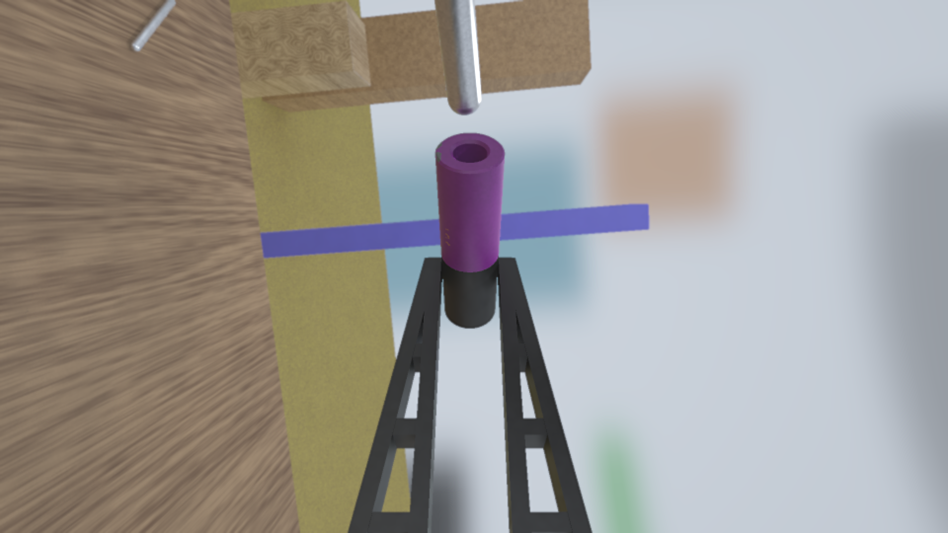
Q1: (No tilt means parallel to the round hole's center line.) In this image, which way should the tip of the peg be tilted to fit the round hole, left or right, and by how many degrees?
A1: Left, 5 degrees

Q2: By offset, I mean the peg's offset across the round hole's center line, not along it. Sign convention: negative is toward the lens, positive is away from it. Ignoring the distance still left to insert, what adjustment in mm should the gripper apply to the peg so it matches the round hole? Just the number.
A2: -5.9

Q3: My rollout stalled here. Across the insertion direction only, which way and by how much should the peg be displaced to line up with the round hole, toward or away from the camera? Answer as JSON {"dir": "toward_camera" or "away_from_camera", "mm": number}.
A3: {"dir": "toward_camera", "mm": 5.9}

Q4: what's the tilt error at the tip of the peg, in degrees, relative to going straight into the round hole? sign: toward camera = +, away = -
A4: -3°

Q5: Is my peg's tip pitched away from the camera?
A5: Yes.

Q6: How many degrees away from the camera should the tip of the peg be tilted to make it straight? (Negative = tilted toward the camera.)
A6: -3°

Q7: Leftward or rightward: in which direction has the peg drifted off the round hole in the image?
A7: Leftward

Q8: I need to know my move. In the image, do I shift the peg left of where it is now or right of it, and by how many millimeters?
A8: Right of it, 0.7 mm
